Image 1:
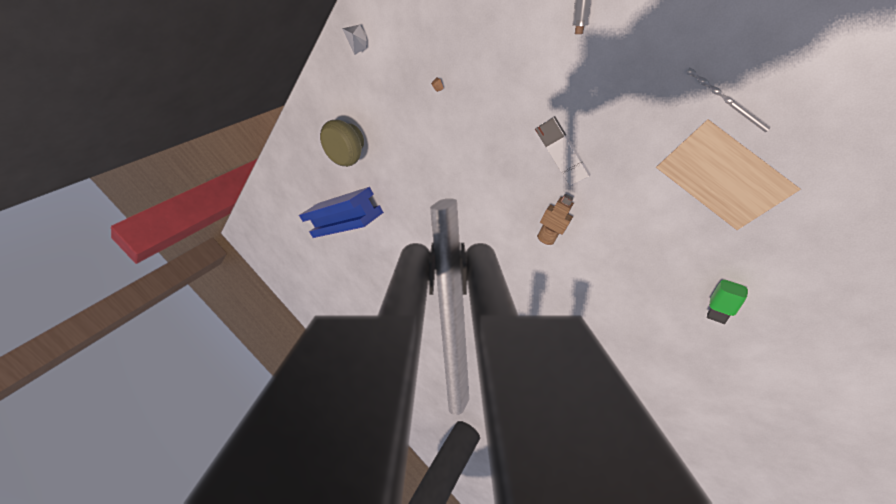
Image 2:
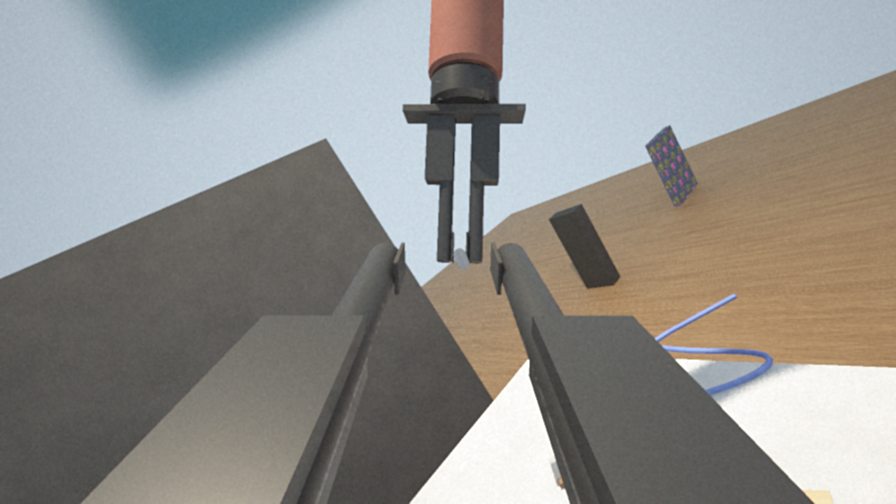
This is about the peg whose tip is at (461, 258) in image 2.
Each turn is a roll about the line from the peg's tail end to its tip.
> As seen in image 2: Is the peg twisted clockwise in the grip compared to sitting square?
no
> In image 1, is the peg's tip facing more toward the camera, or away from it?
away
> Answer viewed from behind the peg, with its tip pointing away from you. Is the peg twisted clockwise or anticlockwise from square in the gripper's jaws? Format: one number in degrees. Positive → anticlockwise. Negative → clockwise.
-23
